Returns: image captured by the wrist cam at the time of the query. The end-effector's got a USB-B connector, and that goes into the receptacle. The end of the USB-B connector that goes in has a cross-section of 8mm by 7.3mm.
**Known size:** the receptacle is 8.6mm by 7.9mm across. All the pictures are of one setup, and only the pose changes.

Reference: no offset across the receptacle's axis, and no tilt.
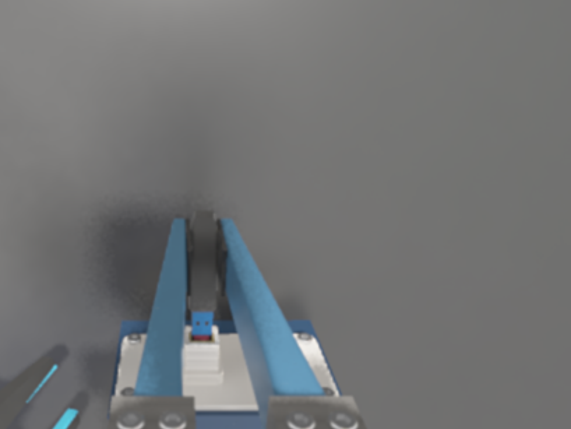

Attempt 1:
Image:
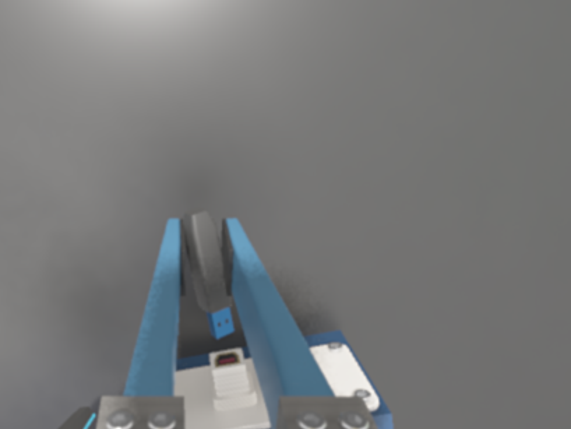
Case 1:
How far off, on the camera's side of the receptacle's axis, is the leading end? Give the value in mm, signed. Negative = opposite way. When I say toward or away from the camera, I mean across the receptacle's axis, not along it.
4.5
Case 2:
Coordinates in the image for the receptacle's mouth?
[226, 359]
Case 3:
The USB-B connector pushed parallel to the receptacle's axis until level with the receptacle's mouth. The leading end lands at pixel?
[227, 364]

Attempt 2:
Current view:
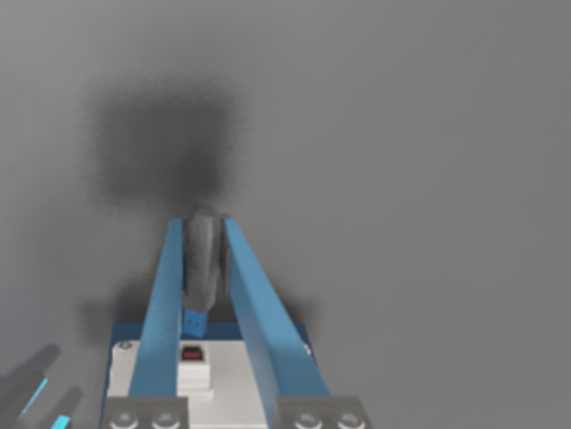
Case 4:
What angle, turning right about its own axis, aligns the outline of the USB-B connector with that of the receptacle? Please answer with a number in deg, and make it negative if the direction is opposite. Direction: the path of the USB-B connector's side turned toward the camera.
26
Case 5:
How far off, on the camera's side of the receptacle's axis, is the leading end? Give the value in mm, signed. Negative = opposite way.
-5.2
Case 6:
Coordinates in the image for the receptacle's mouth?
[191, 353]
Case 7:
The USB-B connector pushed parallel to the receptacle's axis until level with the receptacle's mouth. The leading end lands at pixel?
[195, 344]
